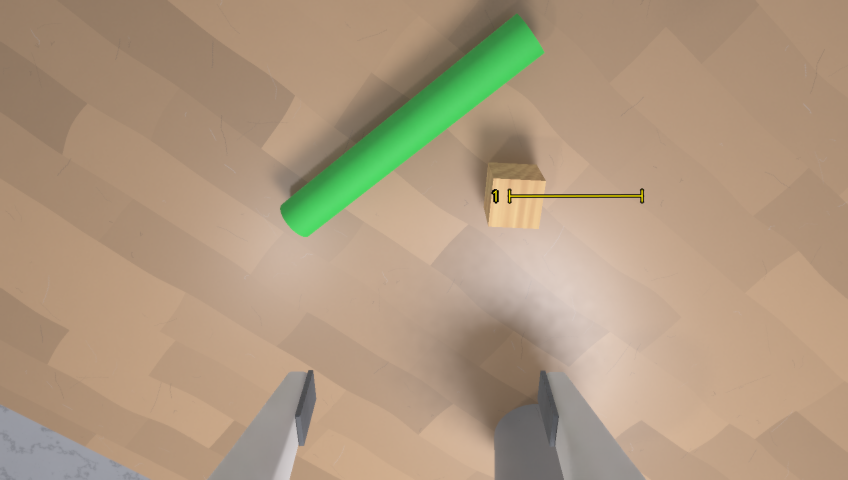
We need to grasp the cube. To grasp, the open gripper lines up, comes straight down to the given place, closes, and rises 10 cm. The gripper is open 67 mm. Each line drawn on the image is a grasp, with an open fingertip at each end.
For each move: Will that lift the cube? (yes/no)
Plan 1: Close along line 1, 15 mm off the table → no
